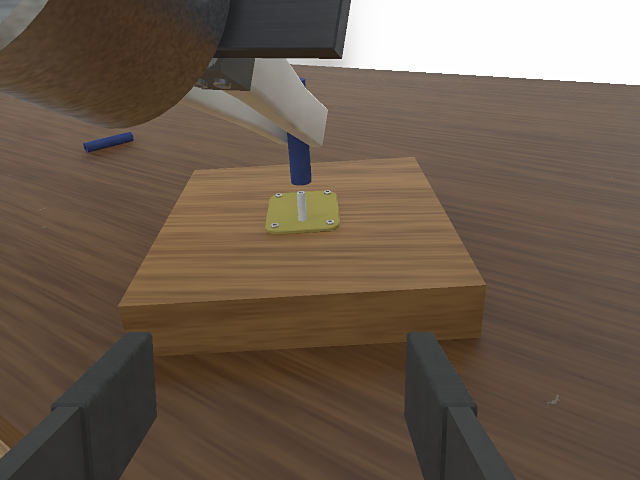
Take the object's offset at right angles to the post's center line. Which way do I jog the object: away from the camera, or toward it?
away
